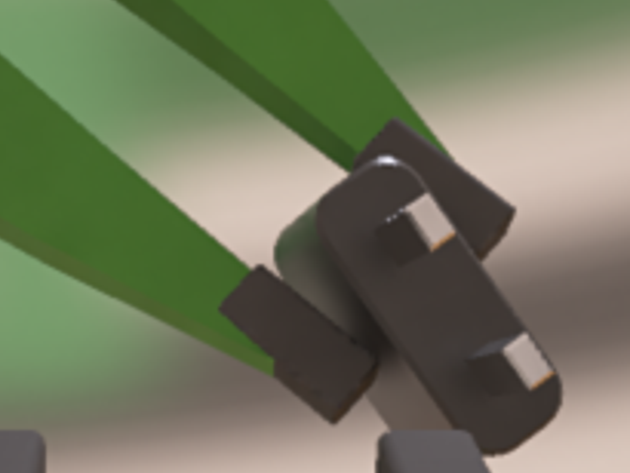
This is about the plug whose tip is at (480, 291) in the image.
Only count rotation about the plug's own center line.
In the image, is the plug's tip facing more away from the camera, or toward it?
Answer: Toward

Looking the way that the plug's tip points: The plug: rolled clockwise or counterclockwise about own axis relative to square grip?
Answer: Counterclockwise

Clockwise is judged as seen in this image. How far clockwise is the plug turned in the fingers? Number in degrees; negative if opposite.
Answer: 12

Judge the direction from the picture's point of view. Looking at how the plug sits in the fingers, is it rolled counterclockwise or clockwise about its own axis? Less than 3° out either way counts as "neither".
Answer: Clockwise
